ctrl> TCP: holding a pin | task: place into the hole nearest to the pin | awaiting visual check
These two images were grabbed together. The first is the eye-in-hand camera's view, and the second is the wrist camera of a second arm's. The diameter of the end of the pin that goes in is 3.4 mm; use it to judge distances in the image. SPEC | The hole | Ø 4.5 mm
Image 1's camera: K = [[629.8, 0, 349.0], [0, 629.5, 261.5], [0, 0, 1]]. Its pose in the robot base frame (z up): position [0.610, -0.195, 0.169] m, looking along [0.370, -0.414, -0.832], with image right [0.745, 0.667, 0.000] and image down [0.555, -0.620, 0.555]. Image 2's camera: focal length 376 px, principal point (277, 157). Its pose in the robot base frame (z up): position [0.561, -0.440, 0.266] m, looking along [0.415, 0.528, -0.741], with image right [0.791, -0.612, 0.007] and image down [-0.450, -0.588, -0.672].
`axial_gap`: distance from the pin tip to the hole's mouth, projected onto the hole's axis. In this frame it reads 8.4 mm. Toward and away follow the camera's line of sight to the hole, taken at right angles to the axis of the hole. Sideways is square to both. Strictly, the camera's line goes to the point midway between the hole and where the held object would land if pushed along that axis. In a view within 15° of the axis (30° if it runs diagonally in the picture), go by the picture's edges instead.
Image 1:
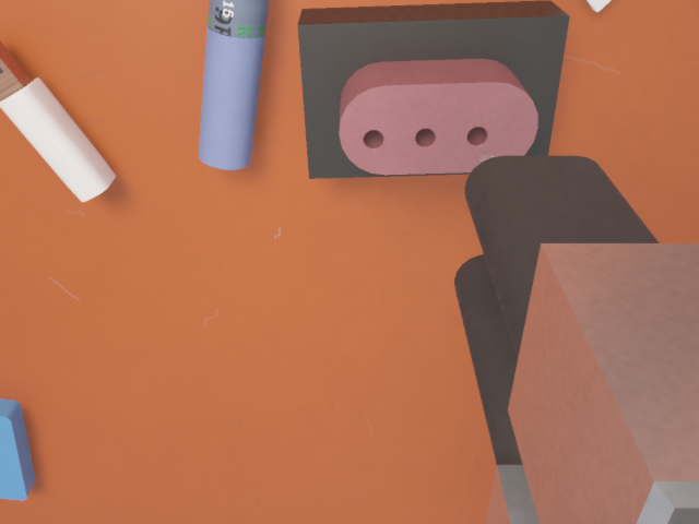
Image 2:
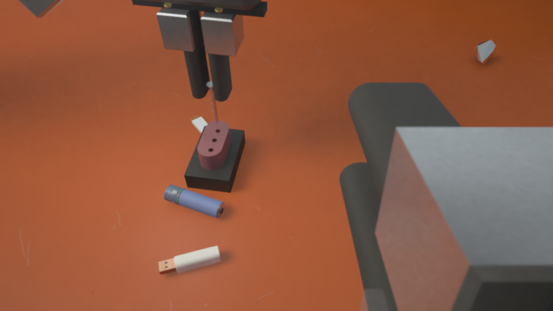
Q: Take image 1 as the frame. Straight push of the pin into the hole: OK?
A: Yes. It's lined up and straight, so push it straight in.
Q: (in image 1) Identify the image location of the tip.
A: (482, 151)
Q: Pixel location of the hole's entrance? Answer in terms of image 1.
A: (477, 136)
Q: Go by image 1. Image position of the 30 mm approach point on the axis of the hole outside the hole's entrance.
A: (504, 199)
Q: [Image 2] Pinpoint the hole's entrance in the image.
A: (218, 130)
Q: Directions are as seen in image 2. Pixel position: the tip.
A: (216, 124)
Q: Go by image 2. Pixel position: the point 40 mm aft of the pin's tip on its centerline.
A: (211, 86)
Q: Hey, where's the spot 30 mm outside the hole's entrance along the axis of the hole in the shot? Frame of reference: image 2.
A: (214, 104)
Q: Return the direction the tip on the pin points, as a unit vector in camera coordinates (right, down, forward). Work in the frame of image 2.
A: [-0.01, 0.67, 0.74]
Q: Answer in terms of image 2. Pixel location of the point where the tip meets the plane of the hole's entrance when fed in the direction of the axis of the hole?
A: (218, 131)
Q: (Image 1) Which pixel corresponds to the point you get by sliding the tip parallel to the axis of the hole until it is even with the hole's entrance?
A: (476, 136)
